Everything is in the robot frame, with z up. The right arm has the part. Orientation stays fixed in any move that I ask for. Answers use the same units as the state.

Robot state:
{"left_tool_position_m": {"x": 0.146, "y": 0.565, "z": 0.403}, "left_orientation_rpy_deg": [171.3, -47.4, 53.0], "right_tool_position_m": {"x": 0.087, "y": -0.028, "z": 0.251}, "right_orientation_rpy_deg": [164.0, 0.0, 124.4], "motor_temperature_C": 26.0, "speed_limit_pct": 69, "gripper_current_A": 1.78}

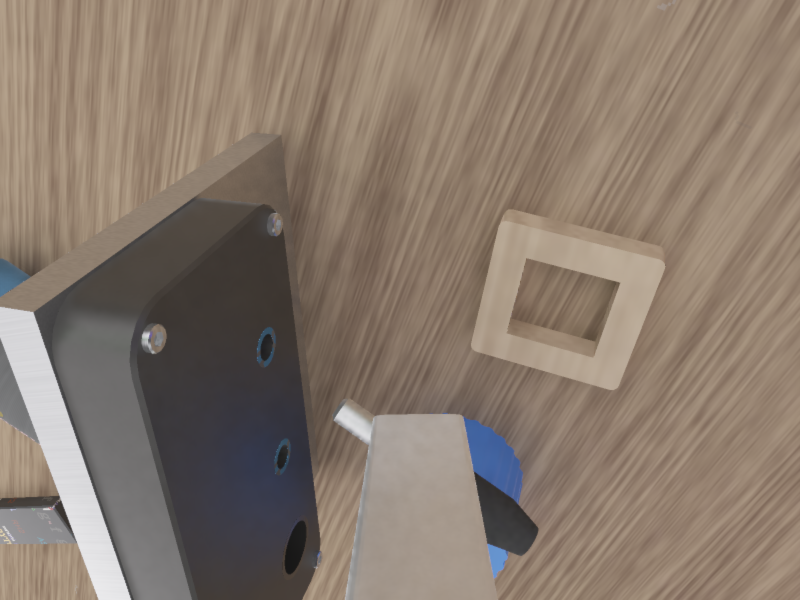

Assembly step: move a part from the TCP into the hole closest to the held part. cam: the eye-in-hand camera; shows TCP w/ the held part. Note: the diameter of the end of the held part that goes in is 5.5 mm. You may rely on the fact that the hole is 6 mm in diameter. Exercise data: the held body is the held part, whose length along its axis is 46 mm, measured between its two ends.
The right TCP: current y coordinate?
-0.028

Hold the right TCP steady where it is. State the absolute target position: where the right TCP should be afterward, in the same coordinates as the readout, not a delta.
{"x": 0.087, "y": -0.028, "z": 0.251}
